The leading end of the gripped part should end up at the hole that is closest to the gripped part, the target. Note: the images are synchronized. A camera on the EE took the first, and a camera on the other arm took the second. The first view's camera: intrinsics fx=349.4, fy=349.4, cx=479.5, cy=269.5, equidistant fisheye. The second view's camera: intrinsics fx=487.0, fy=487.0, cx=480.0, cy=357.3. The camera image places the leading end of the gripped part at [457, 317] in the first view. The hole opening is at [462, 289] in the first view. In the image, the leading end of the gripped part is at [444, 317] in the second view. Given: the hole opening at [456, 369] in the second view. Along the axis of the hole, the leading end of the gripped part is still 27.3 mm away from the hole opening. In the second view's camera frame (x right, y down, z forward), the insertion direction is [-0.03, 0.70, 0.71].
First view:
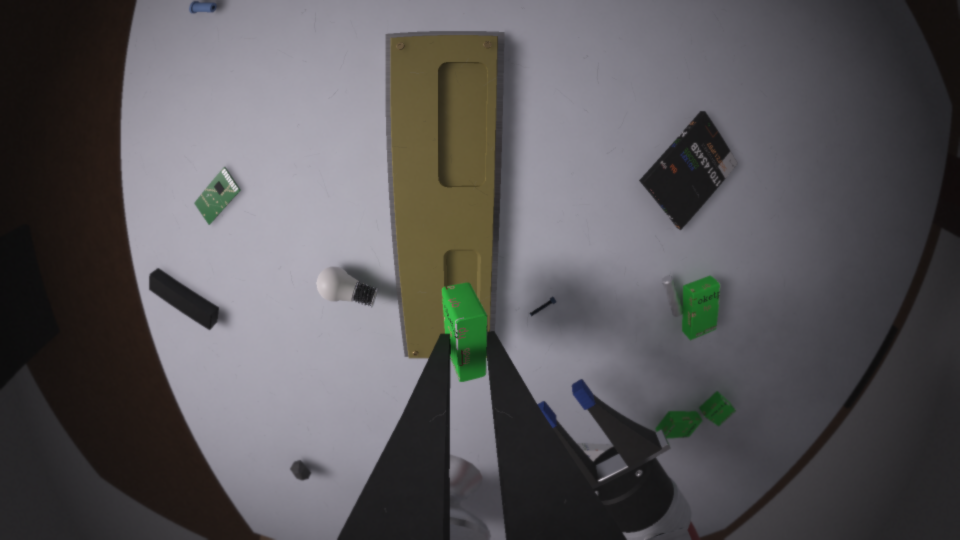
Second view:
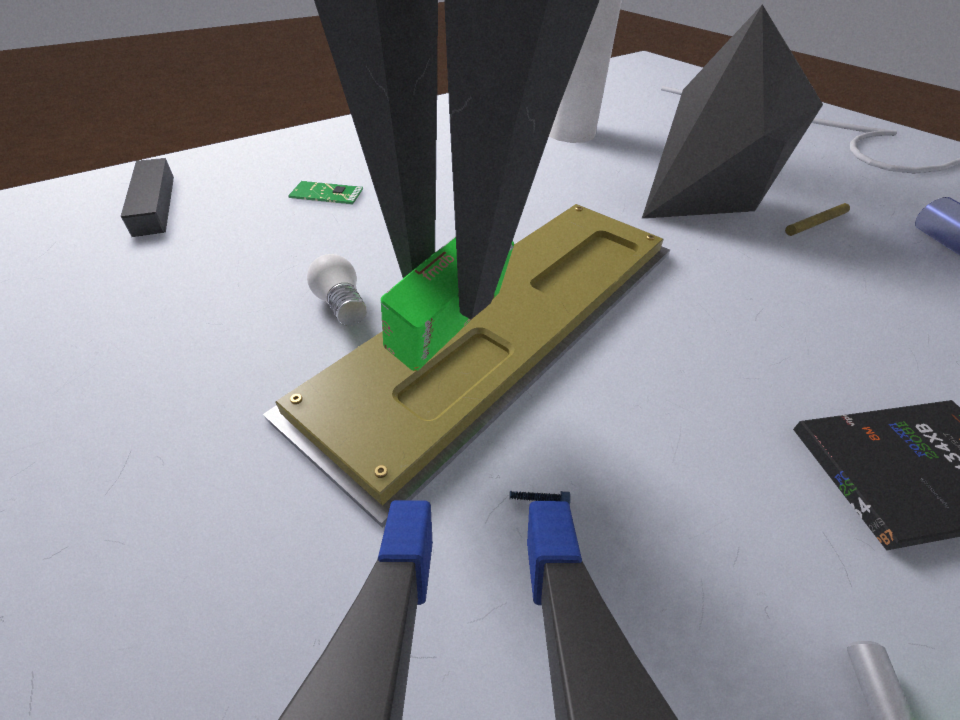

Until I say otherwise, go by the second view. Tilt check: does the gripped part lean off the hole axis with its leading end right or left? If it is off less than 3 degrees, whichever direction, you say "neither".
Left

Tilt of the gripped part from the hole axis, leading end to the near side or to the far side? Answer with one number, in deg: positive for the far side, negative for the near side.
17

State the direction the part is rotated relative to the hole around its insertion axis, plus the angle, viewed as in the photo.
counterclockwise, 2°

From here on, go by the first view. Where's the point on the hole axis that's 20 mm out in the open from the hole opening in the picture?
[462, 305]

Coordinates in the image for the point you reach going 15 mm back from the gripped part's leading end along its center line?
[465, 335]

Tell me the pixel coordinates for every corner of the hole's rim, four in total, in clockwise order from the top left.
[446, 252], [477, 252], [476, 322], [448, 322]

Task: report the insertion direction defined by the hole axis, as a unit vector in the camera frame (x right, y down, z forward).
[-0.05, -0.42, 0.91]

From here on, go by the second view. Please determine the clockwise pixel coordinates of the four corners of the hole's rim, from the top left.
[392, 393], [478, 327], [513, 348], [429, 420]

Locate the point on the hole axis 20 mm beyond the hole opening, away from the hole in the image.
[456, 331]

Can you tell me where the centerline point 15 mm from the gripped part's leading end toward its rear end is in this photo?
[447, 292]

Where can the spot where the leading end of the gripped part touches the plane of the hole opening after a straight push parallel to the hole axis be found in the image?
[445, 370]

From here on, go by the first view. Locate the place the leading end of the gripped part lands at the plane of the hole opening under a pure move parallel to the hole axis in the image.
[457, 293]
